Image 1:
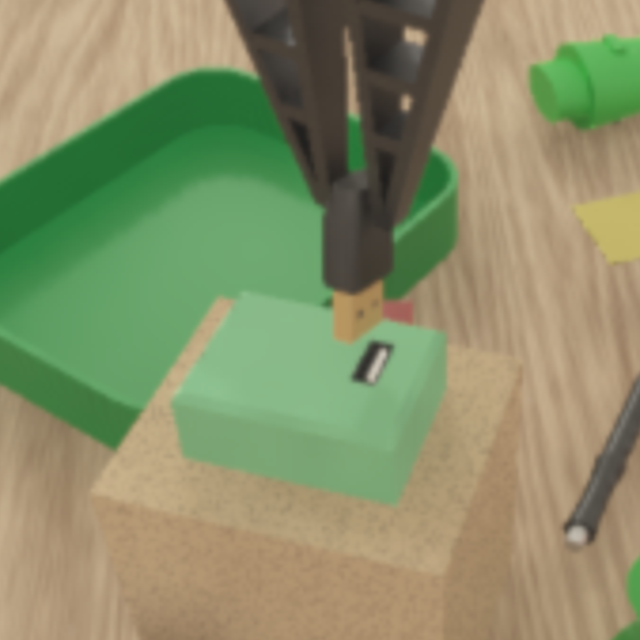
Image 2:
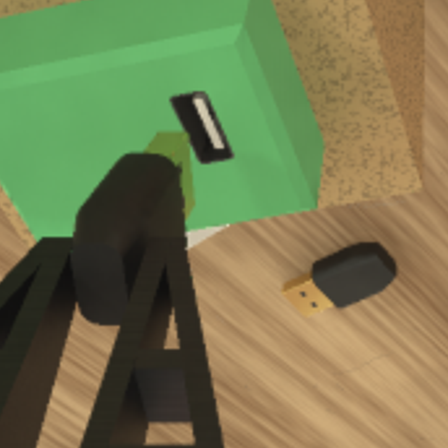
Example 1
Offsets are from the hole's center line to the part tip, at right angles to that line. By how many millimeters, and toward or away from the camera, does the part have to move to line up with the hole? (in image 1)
0.8 mm toward the camera.
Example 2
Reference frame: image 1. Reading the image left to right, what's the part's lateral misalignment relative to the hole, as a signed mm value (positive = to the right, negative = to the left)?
-2.6 mm
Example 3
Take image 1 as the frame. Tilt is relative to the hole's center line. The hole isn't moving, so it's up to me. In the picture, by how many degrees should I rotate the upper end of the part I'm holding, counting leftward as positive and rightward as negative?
4°
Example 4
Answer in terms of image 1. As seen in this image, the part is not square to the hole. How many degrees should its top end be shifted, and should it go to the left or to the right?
4 degrees, to the left
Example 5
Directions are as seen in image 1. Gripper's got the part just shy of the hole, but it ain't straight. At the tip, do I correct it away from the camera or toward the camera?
Away
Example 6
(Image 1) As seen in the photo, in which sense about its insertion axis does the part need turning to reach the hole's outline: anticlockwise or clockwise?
anticlockwise
